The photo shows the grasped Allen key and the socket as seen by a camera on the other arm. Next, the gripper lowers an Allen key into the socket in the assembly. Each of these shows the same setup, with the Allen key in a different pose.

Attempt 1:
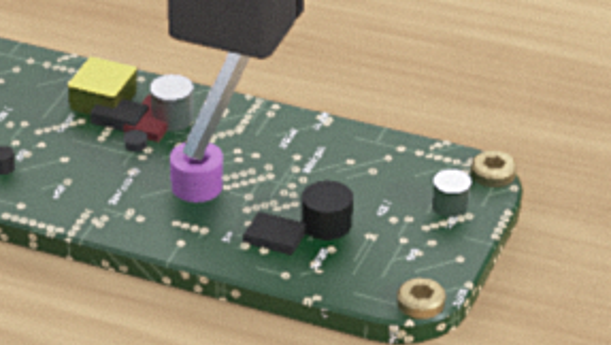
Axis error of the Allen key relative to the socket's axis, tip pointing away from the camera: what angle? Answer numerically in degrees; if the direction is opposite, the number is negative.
-18
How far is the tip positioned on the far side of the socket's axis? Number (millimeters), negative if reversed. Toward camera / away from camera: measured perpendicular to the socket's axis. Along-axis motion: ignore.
-2
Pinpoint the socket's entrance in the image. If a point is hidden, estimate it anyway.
(196, 156)
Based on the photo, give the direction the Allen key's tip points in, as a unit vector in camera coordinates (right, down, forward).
[-0.40, 0.79, 0.46]
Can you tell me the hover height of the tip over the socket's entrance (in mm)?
2 mm

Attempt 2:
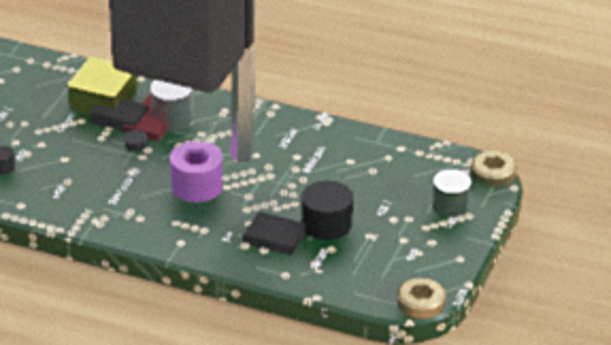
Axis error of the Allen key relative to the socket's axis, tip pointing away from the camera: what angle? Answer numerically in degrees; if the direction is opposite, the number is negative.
0
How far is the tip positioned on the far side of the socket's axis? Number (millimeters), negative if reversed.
-2
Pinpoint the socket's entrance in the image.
(196, 156)
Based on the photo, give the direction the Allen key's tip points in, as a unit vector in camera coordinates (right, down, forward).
[0.04, 0.67, 0.74]
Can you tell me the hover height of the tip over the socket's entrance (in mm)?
2 mm

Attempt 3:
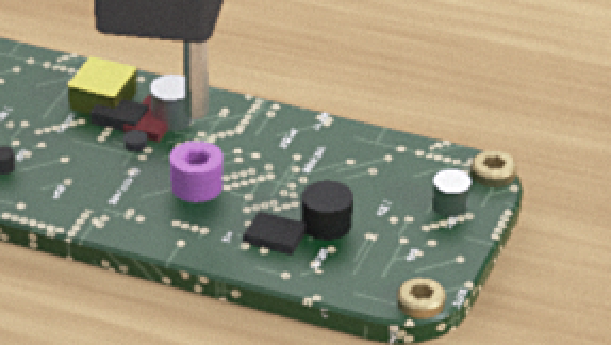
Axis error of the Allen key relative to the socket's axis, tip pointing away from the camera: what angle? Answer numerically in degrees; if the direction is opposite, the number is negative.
0
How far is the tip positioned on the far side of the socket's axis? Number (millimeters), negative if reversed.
0
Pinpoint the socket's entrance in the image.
(196, 156)
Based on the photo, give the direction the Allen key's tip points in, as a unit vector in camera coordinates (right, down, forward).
[0.04, 0.67, 0.74]
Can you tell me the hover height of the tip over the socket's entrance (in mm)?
7 mm
